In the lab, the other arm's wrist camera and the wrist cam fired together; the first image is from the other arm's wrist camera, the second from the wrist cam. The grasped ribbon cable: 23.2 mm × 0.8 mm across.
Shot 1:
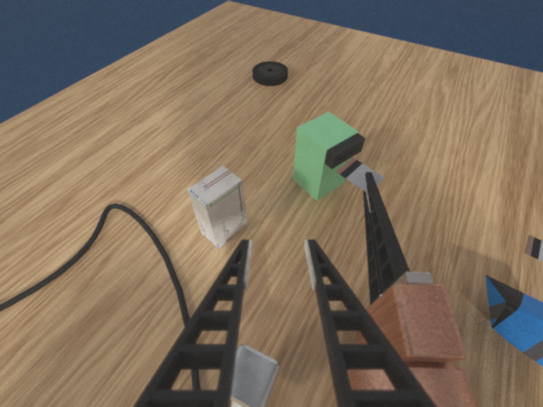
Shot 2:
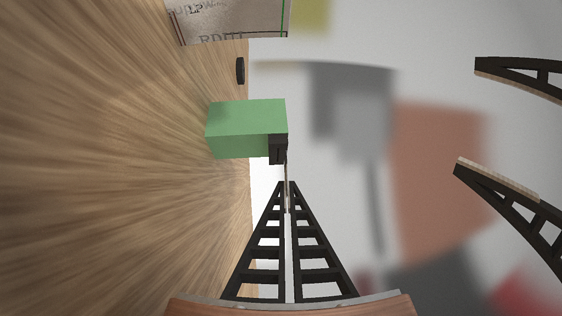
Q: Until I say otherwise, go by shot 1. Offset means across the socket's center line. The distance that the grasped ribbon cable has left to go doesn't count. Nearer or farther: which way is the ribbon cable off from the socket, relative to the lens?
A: Nearer

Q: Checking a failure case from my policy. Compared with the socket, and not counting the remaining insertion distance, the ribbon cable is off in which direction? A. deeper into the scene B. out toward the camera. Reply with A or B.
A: B

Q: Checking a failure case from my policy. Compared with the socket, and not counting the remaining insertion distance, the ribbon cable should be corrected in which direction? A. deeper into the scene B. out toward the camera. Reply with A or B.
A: A

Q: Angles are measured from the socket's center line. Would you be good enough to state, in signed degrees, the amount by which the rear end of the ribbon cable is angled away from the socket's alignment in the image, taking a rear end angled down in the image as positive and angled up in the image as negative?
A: -4°

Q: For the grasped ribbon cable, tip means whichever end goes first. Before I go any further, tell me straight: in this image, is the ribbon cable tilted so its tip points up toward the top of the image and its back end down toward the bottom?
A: No

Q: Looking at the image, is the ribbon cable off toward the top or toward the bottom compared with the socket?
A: It's off toward the bottom of the image.

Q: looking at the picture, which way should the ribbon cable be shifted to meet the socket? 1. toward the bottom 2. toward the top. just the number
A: 2

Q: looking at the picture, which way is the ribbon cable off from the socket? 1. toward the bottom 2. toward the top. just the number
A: 1

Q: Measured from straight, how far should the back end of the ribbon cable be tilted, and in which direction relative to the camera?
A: 7°, toward the camera

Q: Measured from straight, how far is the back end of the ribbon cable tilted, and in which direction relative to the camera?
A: 7°, away from the camera
